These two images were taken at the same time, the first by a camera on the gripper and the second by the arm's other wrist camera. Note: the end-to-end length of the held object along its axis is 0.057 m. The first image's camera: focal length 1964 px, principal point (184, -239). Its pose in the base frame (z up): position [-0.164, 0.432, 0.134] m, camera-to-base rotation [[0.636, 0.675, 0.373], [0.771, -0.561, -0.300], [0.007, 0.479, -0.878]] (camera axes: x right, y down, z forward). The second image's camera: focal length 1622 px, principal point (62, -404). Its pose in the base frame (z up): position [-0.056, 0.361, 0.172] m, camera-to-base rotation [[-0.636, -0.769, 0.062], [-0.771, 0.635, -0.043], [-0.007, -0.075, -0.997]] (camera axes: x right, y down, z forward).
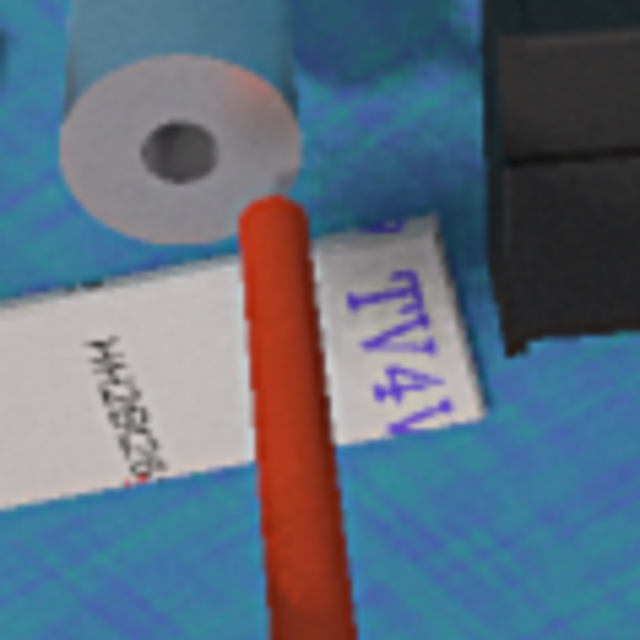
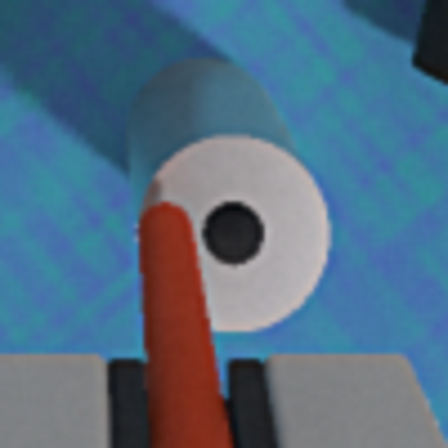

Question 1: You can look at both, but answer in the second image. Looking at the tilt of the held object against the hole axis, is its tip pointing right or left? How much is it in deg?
right, 1°
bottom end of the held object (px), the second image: (165, 231)
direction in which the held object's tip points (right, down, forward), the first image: [-0.03, -0.50, 0.86]
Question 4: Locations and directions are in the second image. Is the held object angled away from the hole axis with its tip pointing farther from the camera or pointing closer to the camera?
farther
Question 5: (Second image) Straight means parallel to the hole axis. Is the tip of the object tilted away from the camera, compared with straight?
Yes
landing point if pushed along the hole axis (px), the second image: (162, 212)
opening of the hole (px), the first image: (180, 152)
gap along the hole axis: 4.9 mm
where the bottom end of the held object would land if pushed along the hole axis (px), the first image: (269, 172)
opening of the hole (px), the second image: (233, 233)
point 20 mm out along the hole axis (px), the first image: (182, 380)
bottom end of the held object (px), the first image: (273, 222)
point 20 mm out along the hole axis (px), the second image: (260, 321)
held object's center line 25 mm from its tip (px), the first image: (305, 550)
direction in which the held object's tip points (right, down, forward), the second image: [0.03, 0.10, 0.99]
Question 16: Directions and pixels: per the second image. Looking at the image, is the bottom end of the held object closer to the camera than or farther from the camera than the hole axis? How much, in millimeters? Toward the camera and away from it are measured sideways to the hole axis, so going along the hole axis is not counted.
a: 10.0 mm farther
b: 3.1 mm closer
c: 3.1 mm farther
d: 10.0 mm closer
b
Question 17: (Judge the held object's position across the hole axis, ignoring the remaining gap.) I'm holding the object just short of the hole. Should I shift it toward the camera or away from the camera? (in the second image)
I should shift it away from the camera.
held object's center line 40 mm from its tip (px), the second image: (189, 434)
